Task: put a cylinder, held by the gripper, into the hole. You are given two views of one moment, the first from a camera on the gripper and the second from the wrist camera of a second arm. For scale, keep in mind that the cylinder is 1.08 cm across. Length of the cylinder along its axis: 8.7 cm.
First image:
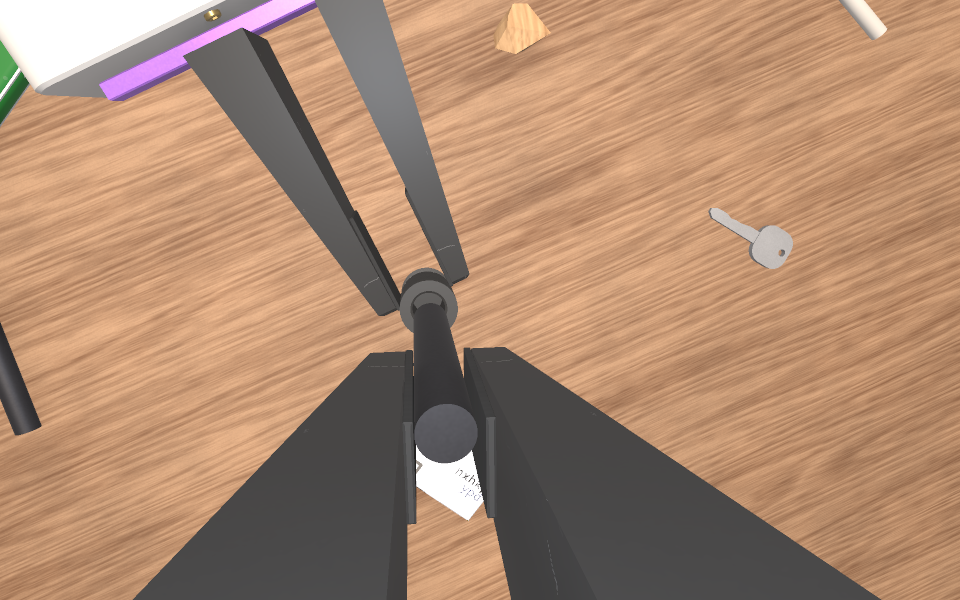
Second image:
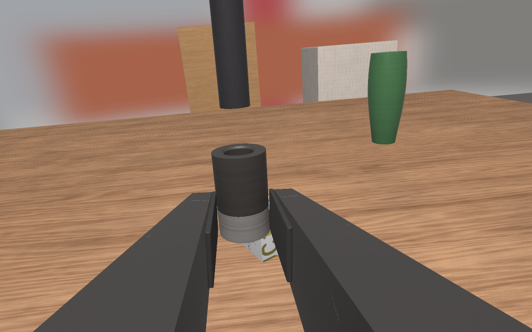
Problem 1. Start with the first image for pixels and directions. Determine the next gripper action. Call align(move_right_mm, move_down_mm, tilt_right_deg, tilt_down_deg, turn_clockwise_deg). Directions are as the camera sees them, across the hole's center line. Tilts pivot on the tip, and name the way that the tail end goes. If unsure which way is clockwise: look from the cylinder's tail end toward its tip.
align(0.0, 0.0, 0, 0, 0)
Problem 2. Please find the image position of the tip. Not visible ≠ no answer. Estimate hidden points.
(430, 319)
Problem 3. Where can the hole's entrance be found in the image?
(428, 309)
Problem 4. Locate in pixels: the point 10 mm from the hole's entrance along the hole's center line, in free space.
(429, 315)
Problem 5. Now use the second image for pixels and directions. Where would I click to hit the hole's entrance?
(238, 150)
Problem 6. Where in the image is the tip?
(234, 106)
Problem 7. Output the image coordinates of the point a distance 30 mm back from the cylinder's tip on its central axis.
(227, 13)
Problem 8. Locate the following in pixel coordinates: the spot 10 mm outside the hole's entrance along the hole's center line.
(236, 123)
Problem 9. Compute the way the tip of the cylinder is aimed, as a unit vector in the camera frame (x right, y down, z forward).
[0.06, 0.95, 0.32]
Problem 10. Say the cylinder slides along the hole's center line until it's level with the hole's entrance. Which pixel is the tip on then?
(238, 150)
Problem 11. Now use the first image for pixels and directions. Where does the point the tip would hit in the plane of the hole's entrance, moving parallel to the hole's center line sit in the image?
(428, 309)
